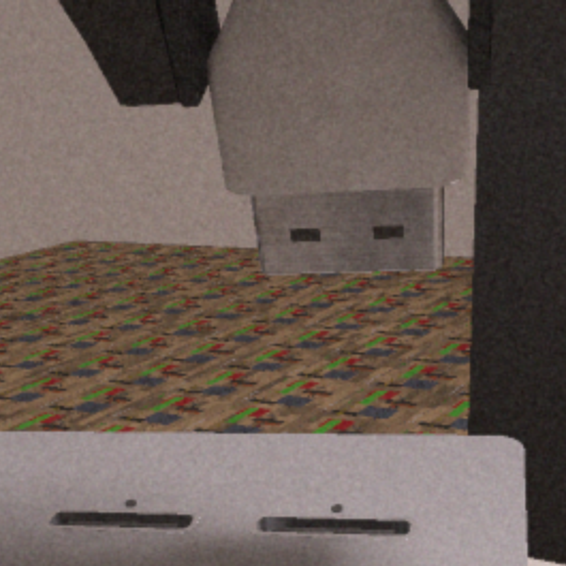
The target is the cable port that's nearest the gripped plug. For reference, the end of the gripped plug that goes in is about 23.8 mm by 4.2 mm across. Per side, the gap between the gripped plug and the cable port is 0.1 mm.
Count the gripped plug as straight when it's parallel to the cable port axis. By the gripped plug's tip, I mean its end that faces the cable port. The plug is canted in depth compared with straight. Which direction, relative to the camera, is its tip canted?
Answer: Away from the camera

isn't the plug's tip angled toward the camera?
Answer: no

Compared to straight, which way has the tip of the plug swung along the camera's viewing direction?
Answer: Away from the camera

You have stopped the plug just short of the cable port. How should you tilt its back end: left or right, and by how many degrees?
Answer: Right, 2°

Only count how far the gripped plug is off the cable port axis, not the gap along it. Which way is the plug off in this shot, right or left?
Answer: It's off to the right.
